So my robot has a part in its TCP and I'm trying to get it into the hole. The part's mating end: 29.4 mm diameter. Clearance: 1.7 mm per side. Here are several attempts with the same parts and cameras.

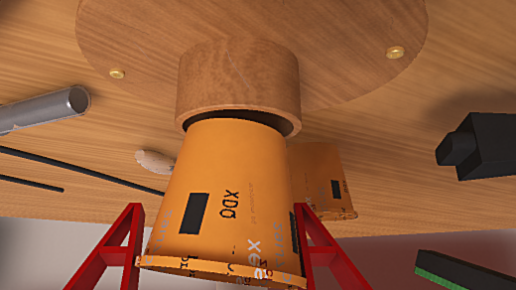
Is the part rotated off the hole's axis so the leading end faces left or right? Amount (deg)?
Right, 5°
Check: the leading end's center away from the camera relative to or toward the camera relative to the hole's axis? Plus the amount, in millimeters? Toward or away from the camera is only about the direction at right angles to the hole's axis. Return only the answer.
Away, 2 mm

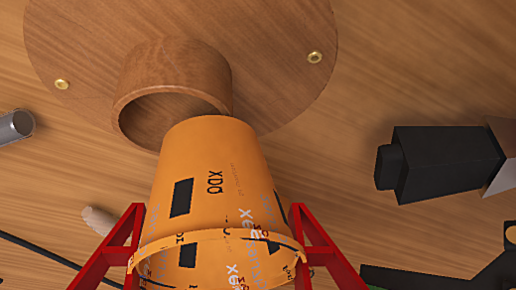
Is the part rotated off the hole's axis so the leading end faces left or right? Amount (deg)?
Left, 3°
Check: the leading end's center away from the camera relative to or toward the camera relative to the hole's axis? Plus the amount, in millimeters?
Away, 4 mm

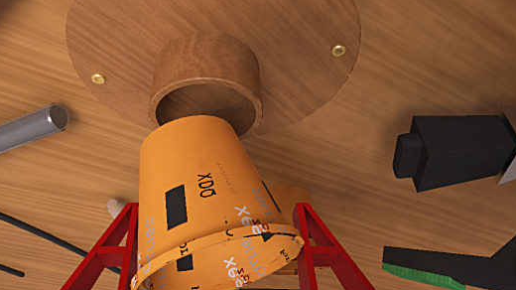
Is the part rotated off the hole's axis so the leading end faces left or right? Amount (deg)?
Left, 15°

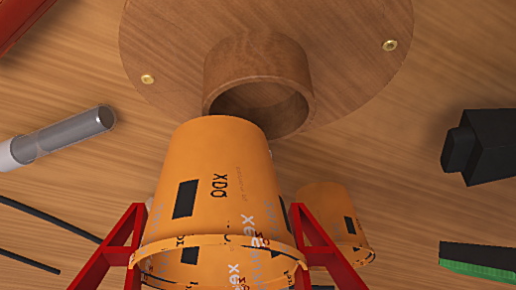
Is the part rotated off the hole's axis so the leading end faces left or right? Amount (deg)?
0°
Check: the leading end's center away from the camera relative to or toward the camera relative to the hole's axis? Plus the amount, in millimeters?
Toward, 1 mm

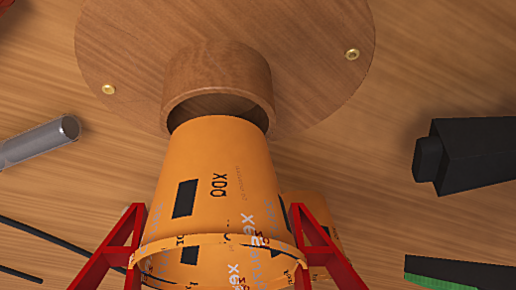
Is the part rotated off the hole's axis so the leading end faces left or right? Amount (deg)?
0°
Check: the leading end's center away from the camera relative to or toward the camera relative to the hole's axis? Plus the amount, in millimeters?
0 mm

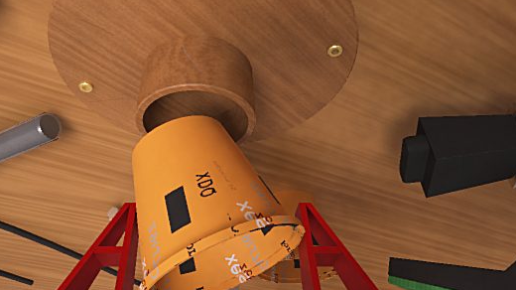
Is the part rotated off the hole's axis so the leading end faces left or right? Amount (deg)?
Left, 21°
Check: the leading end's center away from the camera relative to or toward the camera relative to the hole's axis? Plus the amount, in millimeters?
Away, 4 mm

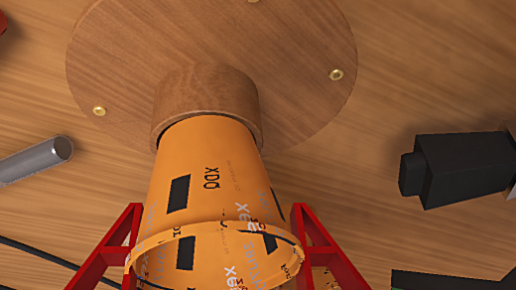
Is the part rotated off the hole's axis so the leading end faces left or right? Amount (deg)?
Left, 3°
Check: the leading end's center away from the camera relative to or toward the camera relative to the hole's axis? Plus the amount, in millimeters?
Toward, 5 mm

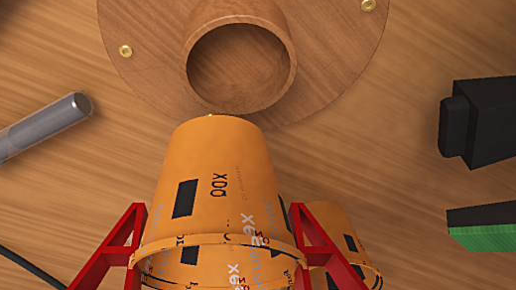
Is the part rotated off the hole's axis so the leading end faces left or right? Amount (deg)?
Right, 1°
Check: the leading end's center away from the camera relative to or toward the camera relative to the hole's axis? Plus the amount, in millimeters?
Away, 17 mm
